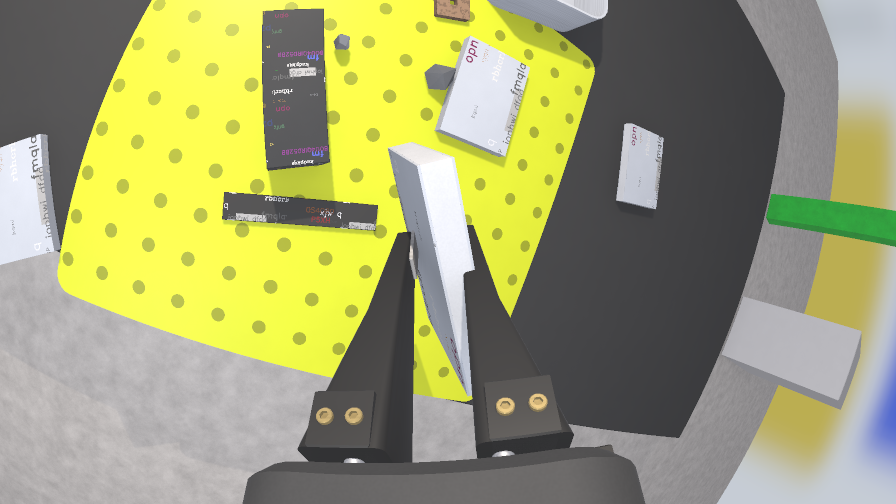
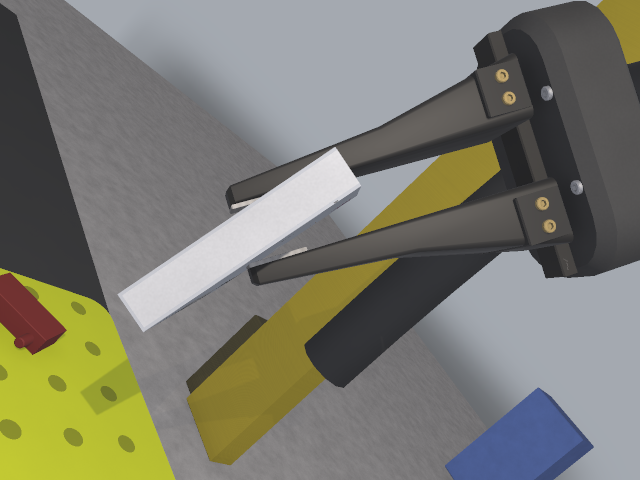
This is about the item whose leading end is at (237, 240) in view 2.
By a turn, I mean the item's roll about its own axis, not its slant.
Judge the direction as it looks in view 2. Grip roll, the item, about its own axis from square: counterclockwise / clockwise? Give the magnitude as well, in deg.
Counterclockwise, 17°
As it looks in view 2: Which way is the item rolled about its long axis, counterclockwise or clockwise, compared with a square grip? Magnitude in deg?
Counterclockwise, 17°
